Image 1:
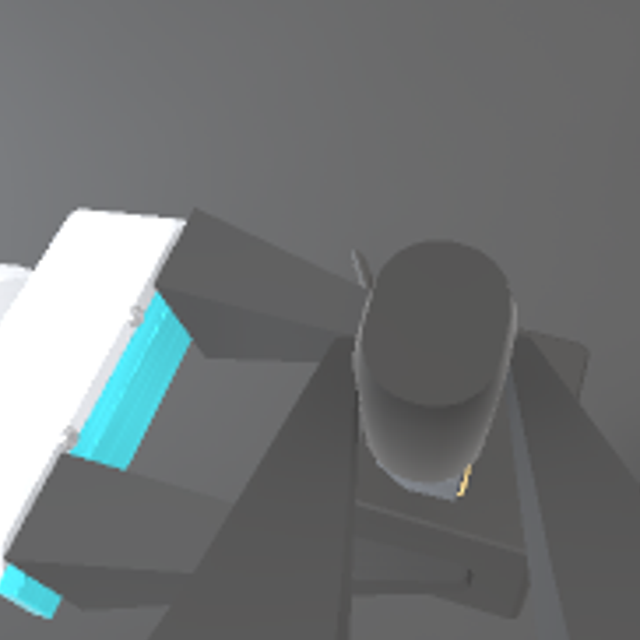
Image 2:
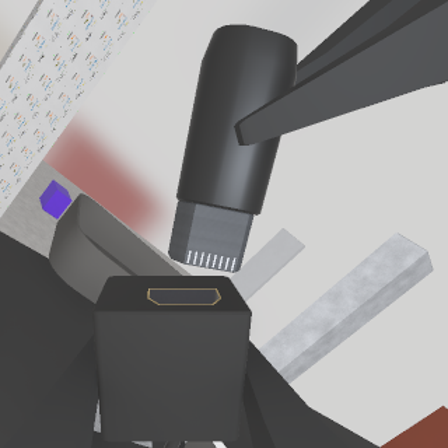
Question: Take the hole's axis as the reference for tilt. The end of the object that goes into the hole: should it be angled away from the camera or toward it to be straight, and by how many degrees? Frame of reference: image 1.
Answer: Toward the camera, 11°

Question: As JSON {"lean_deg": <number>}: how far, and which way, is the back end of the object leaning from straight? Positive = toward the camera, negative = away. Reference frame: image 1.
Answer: {"lean_deg": 11}

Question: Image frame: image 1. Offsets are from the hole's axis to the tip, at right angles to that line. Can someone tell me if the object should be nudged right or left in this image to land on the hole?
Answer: It should be nudged right.

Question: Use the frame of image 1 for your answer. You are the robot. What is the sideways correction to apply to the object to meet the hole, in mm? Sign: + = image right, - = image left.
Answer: +1.7 mm

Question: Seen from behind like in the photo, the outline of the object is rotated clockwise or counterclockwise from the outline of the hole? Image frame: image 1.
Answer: counterclockwise

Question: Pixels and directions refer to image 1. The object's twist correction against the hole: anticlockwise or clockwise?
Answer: The twist correction is clockwise.

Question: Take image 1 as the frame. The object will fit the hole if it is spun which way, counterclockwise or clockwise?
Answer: clockwise

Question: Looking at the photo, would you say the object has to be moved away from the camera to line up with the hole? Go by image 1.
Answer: Yes

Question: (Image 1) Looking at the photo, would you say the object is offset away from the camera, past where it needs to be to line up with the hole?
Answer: No

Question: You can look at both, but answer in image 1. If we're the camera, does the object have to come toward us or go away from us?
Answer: away from us
